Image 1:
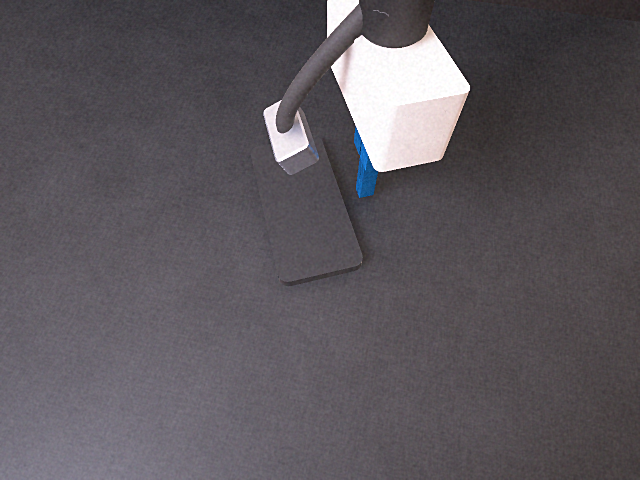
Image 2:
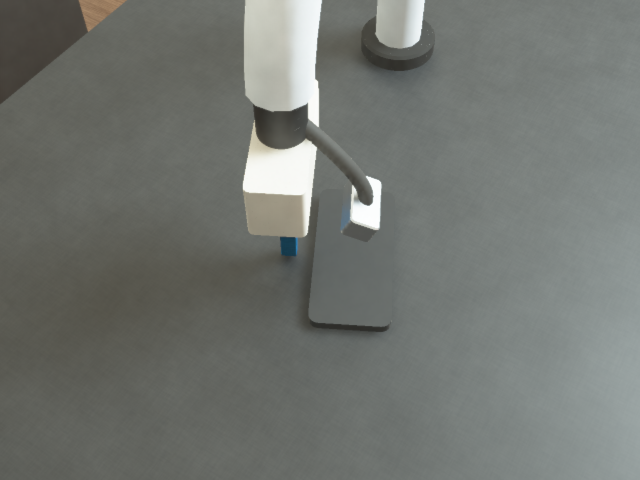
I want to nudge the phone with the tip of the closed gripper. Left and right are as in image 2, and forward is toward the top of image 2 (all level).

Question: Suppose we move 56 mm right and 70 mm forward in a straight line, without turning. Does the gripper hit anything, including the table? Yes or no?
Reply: Yes
